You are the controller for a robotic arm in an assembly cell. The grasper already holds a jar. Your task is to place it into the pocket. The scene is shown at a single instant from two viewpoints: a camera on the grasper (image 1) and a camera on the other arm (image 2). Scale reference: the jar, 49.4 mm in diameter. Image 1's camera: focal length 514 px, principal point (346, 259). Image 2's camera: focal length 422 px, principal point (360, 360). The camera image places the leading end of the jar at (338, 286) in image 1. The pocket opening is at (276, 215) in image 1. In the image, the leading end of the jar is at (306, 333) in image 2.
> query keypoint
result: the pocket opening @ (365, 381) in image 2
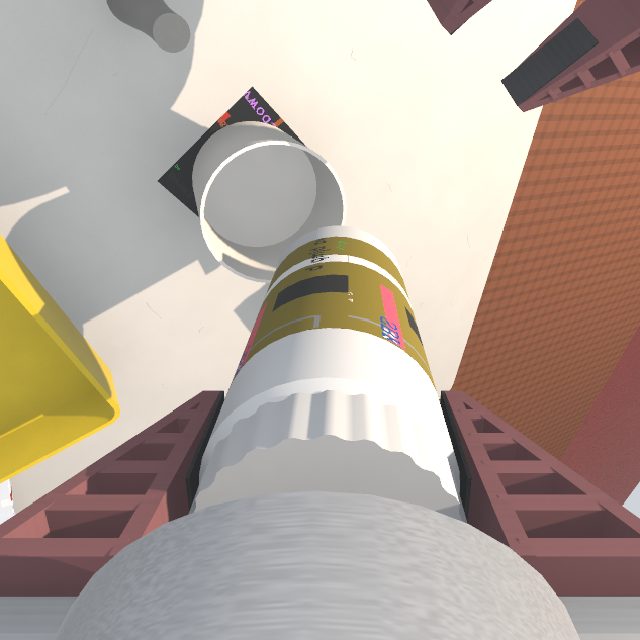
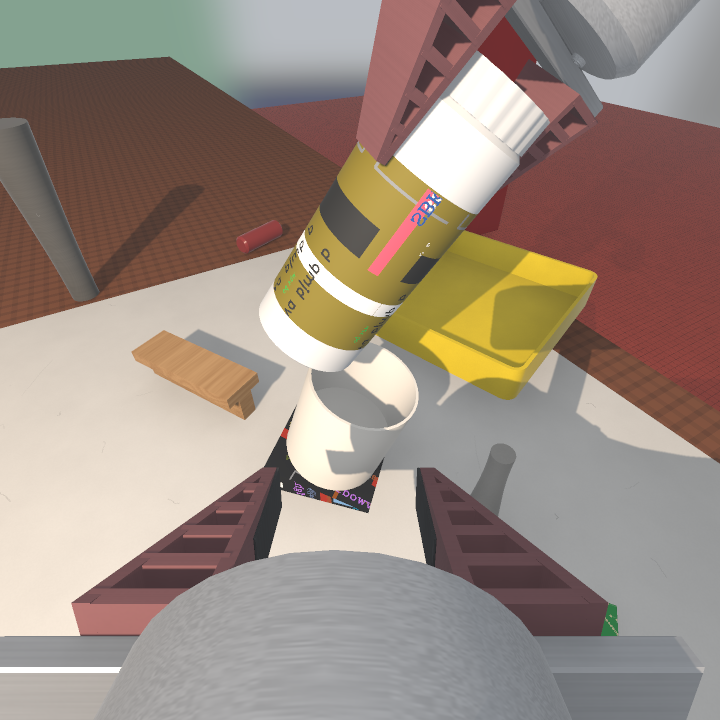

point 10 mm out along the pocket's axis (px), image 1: (281, 223)
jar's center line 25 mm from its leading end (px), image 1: (337, 313)
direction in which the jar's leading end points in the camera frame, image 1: [0.00, -0.32, 0.95]
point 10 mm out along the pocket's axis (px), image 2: (371, 368)
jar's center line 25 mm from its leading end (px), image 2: (334, 294)
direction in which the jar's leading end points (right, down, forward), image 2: [-0.56, 0.65, 0.52]
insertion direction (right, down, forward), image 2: [-0.29, 0.65, 0.70]
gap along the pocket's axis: 11.5 mm
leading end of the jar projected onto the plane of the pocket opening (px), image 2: (301, 349)
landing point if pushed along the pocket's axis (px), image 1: (329, 275)
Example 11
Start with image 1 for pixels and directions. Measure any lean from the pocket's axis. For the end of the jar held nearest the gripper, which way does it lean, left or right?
left
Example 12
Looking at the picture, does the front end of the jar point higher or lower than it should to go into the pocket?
lower
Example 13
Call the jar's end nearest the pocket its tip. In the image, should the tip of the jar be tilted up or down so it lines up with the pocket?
up
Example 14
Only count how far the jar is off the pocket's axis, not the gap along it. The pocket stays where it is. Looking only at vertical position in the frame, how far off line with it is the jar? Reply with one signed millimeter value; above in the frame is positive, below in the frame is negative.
-27.2 mm
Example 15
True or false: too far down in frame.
True
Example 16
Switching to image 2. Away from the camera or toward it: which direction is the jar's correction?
Toward the camera.
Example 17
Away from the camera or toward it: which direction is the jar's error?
Away from the camera.
